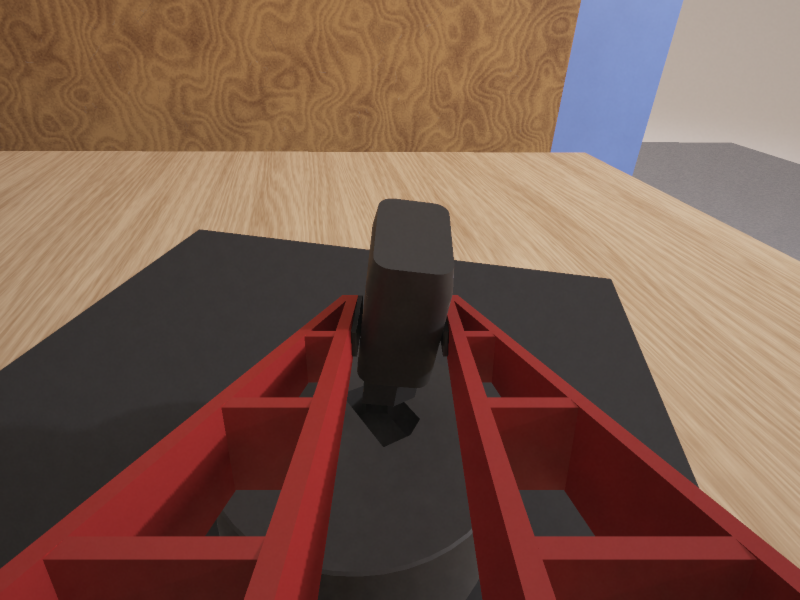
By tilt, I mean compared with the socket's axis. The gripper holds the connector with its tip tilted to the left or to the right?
The tip is tilted to the left.
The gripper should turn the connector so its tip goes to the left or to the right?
So the tip goes to the right.
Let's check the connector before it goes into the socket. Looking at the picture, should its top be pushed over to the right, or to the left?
Left
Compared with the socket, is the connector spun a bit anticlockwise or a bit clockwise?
clockwise
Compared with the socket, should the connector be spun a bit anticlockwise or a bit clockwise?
anticlockwise
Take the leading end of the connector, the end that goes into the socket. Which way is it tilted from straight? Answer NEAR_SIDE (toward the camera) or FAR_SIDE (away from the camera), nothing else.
FAR_SIDE
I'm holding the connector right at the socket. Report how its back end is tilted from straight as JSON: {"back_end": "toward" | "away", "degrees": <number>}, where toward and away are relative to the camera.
{"back_end": "toward", "degrees": 12}
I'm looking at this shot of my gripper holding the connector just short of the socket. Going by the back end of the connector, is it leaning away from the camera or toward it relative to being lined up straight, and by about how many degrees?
Toward the camera, 12°
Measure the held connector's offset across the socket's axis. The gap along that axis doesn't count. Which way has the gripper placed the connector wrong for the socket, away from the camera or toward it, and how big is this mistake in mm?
Away from the camera, 3 mm.
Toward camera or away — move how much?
3 mm toward the camera.
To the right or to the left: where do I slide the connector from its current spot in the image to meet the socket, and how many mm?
To the left, 1 mm
